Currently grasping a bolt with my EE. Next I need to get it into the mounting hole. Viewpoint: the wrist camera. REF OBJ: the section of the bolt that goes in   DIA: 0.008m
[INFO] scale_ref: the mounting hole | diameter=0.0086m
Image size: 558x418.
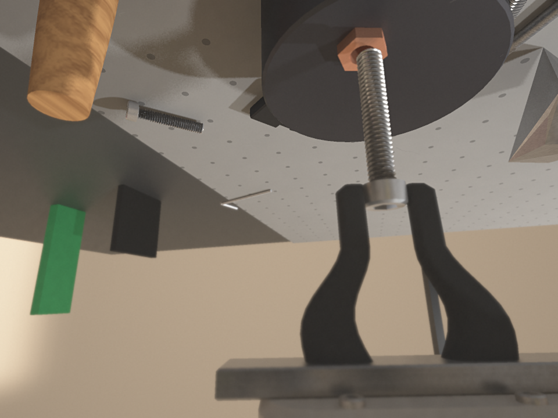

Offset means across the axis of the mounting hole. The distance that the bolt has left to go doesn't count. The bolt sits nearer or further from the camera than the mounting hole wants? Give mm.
Nearer, 4 mm.

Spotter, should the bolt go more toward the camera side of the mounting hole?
No

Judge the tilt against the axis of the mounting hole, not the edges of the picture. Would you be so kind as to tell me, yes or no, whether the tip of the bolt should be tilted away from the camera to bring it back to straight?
Yes

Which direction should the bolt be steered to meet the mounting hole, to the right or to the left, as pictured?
It should be steered to the left.
